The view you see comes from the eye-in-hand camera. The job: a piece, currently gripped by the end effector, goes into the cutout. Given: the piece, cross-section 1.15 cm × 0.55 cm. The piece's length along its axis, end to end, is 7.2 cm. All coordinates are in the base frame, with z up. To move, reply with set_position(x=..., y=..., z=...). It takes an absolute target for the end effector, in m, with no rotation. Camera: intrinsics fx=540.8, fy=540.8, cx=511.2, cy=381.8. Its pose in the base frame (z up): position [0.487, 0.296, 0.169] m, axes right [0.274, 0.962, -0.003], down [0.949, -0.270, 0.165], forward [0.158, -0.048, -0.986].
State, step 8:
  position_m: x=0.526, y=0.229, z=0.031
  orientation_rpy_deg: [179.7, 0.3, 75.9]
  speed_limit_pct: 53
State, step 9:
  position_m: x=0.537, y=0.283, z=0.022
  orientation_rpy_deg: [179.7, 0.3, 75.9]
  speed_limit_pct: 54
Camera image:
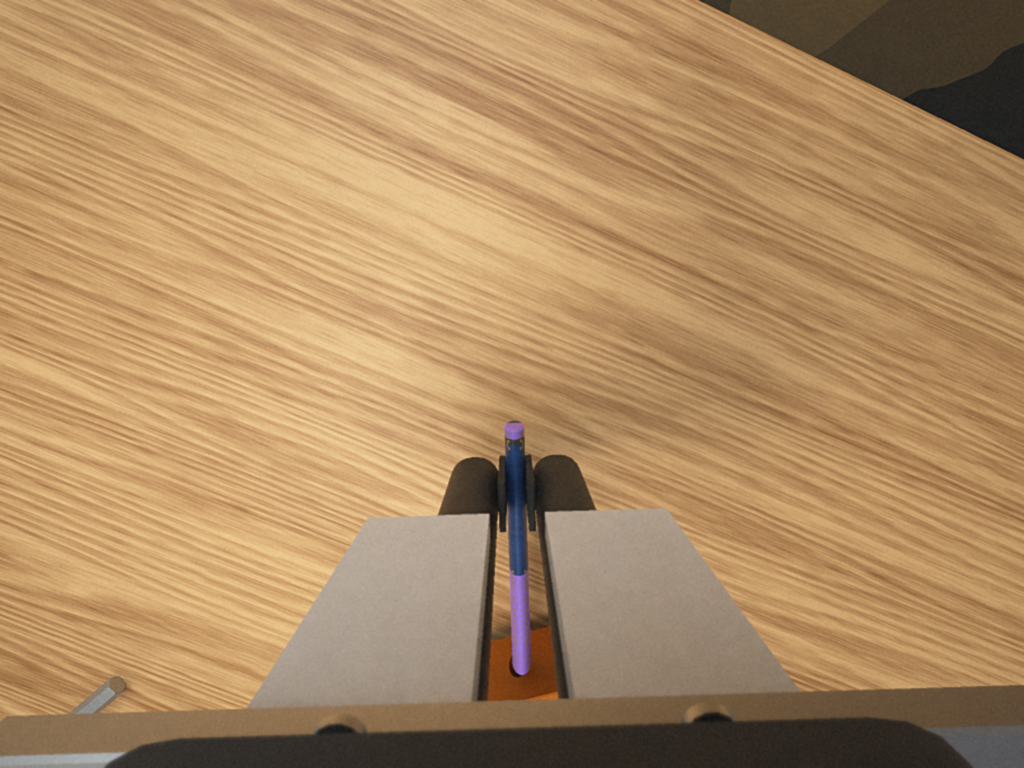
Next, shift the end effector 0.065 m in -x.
set_position(x=0.472, y=0.283, z=0.022)
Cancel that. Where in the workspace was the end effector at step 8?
x=0.526, y=0.229, z=0.031
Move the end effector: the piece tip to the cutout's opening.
set_position(x=0.539, y=0.281, z=0.018)
